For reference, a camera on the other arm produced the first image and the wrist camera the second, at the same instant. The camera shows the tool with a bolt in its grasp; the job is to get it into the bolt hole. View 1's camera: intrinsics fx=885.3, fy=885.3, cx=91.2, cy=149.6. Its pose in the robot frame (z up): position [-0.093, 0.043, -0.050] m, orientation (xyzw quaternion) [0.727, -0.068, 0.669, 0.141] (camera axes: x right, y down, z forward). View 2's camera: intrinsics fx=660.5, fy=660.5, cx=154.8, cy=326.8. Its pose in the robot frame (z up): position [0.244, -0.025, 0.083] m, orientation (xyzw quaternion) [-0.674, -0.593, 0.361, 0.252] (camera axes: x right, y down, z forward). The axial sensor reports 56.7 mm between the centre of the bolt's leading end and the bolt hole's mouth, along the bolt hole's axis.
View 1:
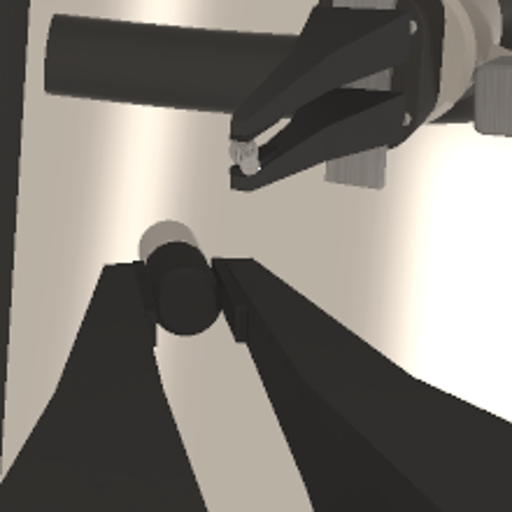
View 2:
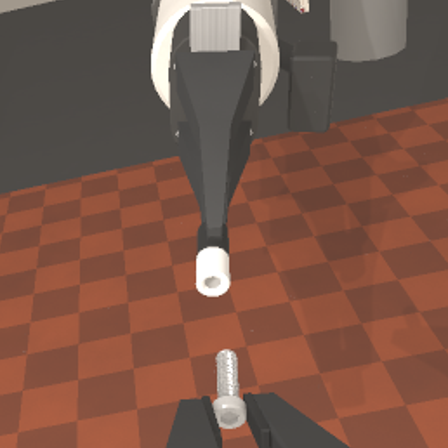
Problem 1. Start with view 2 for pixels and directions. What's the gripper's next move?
Tilt the bolt's rear end 6° to the far side, pivoting on its leading end. Shift the bolt 3.7 mm left and 26.5 mm to the far side. Then slide it straight in.
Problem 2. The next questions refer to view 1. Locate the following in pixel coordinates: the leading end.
(250, 166)
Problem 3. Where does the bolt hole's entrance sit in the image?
(167, 248)
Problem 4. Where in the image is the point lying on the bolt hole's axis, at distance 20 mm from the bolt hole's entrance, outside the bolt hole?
(158, 221)
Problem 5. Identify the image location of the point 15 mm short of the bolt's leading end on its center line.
(244, 153)
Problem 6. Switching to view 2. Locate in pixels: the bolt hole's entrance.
(212, 284)
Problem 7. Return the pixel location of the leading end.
(226, 356)
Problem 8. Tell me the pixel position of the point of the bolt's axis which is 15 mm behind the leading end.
(228, 400)
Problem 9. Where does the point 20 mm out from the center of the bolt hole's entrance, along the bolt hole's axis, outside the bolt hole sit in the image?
(212, 327)
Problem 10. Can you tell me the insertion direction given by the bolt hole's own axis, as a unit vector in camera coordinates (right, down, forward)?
[0.06, -0.71, 0.70]
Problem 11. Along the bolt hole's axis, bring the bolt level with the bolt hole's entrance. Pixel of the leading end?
(224, 219)
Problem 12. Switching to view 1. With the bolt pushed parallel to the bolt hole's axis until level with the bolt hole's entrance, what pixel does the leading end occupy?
(307, 225)
